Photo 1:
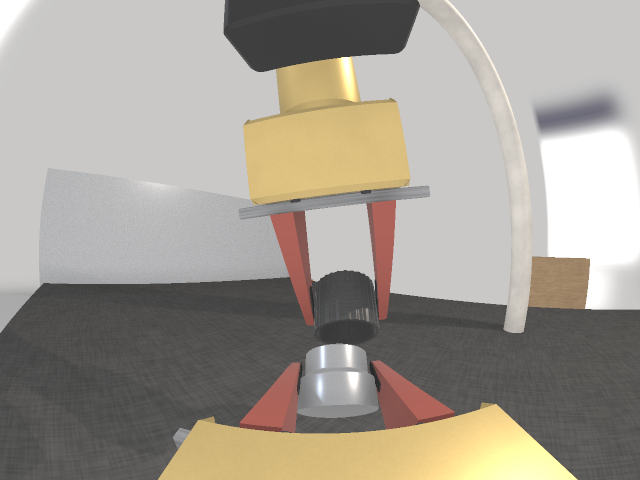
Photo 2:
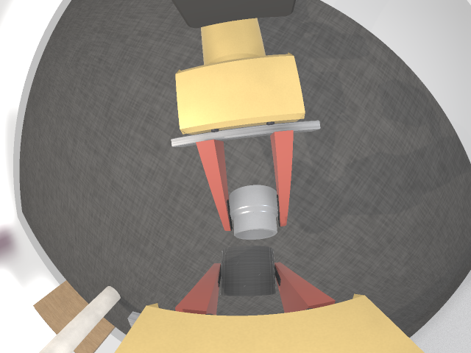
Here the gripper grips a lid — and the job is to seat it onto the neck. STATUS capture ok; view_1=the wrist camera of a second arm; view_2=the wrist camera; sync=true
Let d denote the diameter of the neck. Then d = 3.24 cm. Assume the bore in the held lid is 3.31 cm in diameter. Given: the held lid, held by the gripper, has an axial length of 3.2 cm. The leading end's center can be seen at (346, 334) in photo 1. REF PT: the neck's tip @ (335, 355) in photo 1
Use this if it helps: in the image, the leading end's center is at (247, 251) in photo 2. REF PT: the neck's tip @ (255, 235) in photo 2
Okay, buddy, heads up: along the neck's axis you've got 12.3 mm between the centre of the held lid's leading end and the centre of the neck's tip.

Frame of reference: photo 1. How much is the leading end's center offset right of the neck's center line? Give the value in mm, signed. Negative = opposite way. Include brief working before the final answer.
Leading end at (346, 334), neck at (335, 355)
Gap along the axis ≈ 12.3 mm
Pushed straight on, it lands at (348, 354)
Its miss has a component of 12.3 px right
Scale that way ≈ 1.87 px/mm
Offset = 12.3 / 1.87 = 6.6 mm
Answer: 6.6

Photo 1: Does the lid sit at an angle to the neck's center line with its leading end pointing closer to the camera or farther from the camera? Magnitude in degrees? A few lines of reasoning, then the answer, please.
Leading end at (346, 334)
30 mm back along its center line: (344, 291)
If it were straight, that would be at (343, 292)
The difference has a component of 1.1 px closer to the camera
At about 0.95 px/mm, that's 1.1 / 0.95 = 1.2 mm
Its back end leans asin(1.2 / 30) = 2° that way, so its leading end points farther from the camera
Answer: Farther, 2°
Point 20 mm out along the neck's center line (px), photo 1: (334, 324)
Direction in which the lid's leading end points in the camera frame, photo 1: [-0.02, 0.69, -0.73]
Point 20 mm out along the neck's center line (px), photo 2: (257, 261)
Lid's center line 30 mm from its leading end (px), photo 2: (248, 292)
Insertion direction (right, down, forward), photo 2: [-0.02, -0.84, 0.54]
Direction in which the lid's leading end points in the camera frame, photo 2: [0.00, -0.82, 0.57]
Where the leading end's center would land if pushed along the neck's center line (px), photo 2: (246, 235)
